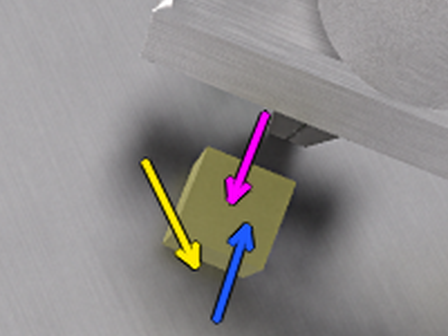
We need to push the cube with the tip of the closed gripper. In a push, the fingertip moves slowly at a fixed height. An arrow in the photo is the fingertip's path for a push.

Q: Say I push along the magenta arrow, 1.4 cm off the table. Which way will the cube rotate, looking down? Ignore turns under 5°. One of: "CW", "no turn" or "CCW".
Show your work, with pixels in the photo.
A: The push goes from [265, 114] to [231, 199].
In the photo, it goes mostly down.
The center of mass is at [226, 214].
The push's line passes through the center of mass.
Pushing down, through the center of mass, slides it with almost no turn.
Answer: no turn
